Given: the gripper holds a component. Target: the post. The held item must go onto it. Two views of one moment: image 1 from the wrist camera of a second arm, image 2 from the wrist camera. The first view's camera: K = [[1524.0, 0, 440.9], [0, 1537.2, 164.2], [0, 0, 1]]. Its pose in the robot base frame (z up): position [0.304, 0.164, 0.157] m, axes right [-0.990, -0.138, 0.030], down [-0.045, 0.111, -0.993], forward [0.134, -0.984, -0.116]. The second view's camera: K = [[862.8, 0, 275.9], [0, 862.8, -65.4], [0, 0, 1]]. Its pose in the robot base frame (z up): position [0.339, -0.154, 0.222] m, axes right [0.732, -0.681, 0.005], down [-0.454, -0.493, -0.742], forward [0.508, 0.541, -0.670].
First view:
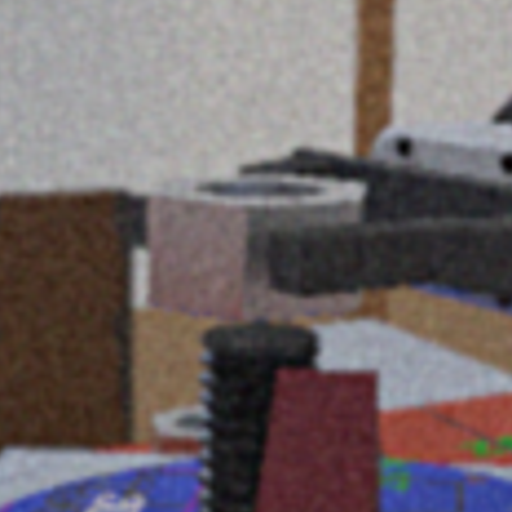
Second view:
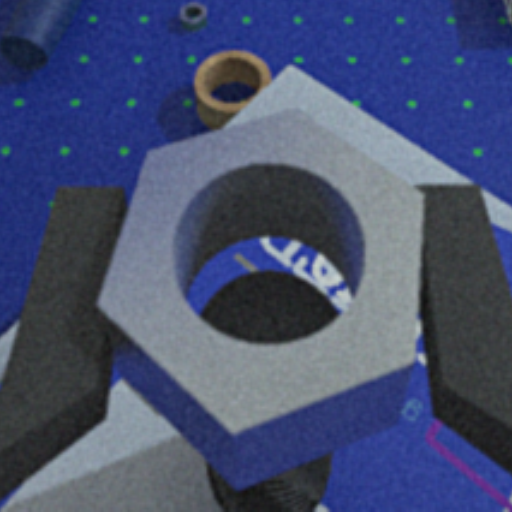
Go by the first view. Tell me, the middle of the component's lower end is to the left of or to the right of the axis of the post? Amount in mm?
Left, 0.3 mm
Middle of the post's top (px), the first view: [260, 334]
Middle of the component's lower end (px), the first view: [259, 296]
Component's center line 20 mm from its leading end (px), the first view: [261, 191]
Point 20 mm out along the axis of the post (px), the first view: [262, 229]
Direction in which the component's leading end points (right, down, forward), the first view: [-0.03, 0.99, 0.11]
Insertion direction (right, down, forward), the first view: [-0.03, 0.99, 0.12]
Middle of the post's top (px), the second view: [268, 341]
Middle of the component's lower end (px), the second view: [268, 317]
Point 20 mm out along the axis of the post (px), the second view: [268, 277]
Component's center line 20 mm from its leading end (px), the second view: [269, 248]
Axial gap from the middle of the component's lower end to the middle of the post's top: 7.2 mm
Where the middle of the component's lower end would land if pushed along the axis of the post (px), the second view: [268, 338]
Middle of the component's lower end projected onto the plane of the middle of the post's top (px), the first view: [259, 334]
